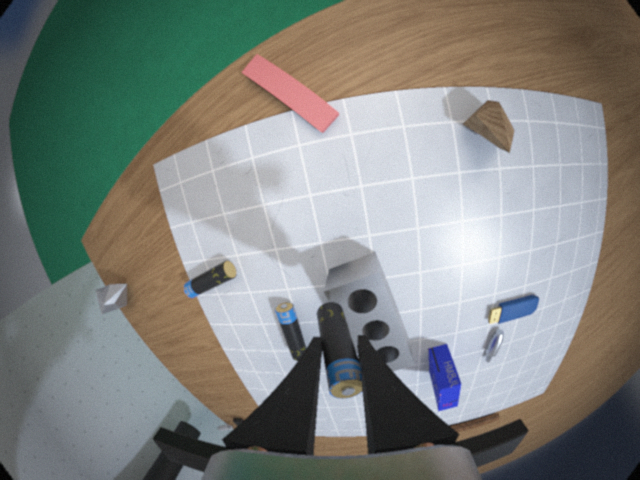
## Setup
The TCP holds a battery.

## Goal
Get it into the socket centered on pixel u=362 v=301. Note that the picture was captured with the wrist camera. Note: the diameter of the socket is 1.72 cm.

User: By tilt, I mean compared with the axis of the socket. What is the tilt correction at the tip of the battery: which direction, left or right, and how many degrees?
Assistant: Right, 14°
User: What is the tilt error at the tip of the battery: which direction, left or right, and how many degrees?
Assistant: Left, 14°
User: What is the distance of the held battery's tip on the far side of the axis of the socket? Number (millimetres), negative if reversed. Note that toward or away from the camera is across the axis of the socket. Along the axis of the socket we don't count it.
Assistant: 0.6
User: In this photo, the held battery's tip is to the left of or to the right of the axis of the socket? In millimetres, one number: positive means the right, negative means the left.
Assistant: -17.3
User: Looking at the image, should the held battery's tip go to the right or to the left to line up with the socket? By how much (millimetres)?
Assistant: right, 17.3 mm
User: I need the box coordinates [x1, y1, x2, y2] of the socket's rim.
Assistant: [347, 288, 377, 313]
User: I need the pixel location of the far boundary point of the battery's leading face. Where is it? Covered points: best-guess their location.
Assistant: [329, 322]
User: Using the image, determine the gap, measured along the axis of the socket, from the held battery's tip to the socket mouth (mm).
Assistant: 11.6 mm
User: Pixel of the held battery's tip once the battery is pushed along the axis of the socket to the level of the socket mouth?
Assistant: [332, 300]
